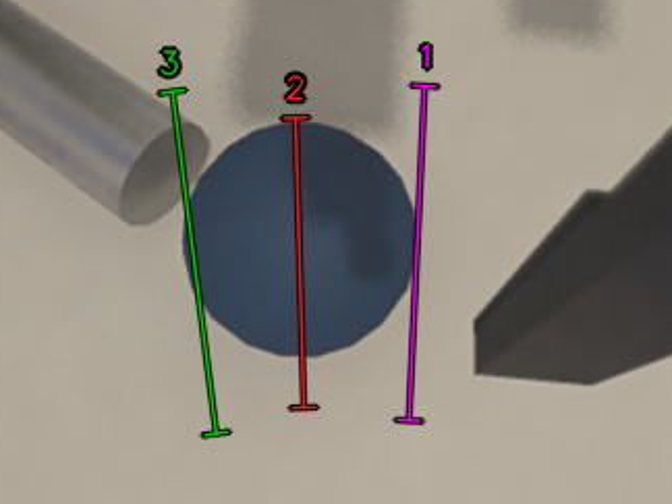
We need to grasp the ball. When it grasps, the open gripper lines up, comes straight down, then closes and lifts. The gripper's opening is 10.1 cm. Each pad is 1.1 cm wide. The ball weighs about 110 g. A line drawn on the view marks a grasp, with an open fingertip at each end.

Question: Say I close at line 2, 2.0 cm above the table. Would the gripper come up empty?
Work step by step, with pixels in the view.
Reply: Open fingertips: [295, 117] and [303, 407]
Way in: clear.
The fingers overlap it by 5.0 cm from their tips.
Width at the pads: 6.9 cm
Once gripped, the pads press on it head-on.
Weight: about 110 g
Center of mass: [301, 239], 0.2 cm horizontally from the middle of where it's gripped
The pads can hold that.
Answer: No.
